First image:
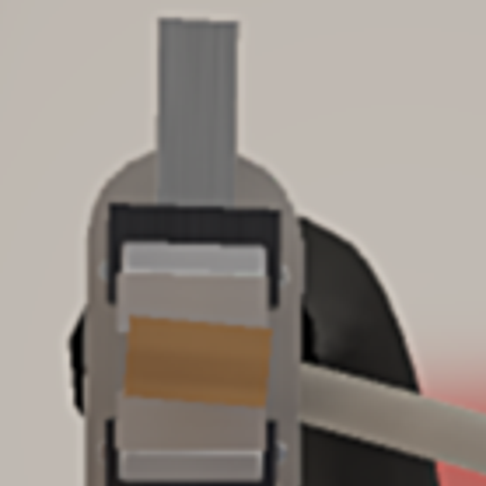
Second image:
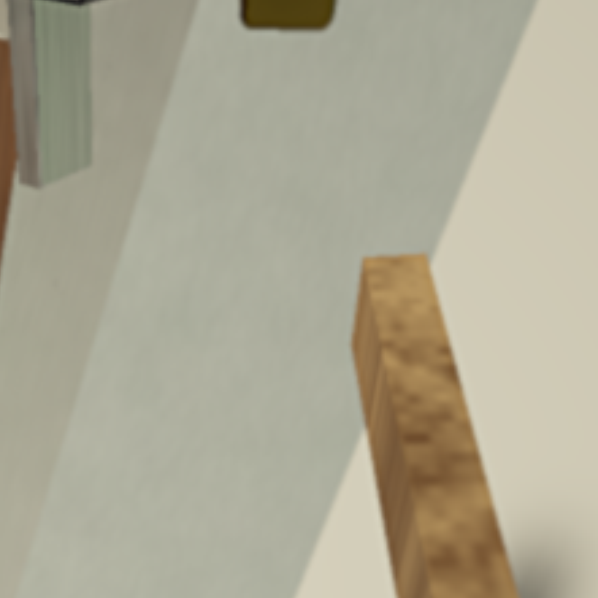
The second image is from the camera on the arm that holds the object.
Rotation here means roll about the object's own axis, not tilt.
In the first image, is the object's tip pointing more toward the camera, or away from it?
toward
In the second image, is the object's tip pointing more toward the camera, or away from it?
away
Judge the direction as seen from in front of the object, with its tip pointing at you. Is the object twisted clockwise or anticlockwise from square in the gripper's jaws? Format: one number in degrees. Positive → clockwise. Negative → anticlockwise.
4
